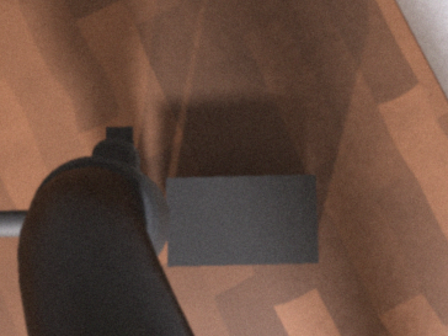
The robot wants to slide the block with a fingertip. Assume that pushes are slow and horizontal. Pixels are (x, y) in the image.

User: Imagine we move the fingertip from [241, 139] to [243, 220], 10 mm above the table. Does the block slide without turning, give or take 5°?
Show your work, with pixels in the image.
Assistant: In the image, it goes mostly down.
The center of mass is at [242, 220].
The push's line passes through the center of mass.
Pushing down, through the center of mass, slides it with almost no turn.
Answer: Yes
